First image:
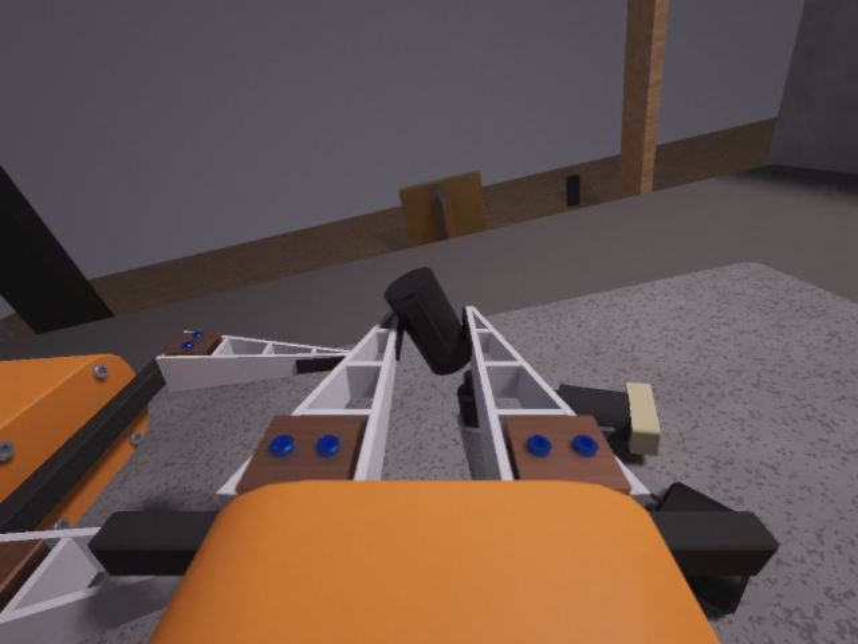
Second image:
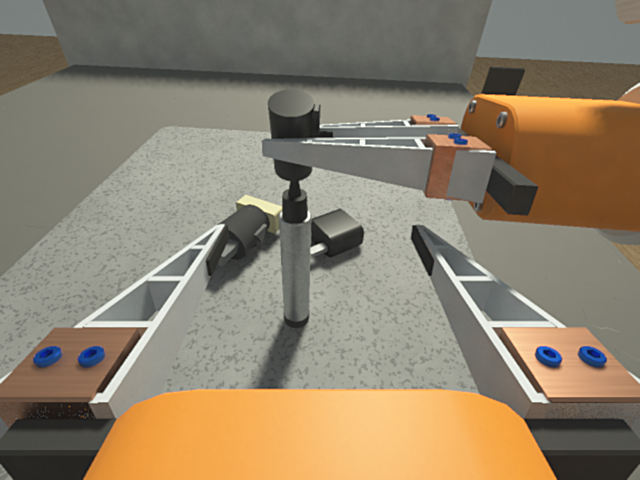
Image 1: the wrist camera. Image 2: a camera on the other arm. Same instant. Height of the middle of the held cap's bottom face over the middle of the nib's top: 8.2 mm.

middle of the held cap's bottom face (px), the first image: (452, 358)
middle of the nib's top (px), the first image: (469, 373)
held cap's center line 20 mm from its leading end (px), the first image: (425, 313)
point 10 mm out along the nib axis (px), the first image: (465, 350)
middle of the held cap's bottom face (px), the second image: (293, 168)
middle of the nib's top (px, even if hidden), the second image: (294, 179)
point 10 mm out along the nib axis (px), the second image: (294, 159)
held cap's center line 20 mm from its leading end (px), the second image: (292, 130)
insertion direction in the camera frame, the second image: [-0.04, 0.76, 0.64]
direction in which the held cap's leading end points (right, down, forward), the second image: [-0.03, 0.57, 0.82]
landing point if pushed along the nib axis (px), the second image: (293, 184)
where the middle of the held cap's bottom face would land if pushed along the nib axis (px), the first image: (456, 376)
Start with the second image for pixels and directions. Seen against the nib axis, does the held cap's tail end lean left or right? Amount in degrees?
1° left
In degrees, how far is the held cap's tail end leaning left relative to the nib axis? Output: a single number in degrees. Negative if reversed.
1
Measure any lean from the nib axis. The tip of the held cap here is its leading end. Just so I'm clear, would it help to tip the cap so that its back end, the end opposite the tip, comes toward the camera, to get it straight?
No
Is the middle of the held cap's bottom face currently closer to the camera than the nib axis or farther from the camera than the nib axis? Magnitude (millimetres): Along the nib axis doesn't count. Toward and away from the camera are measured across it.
4.8 mm closer
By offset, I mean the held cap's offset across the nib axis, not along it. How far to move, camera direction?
4.8 mm away from the camera.
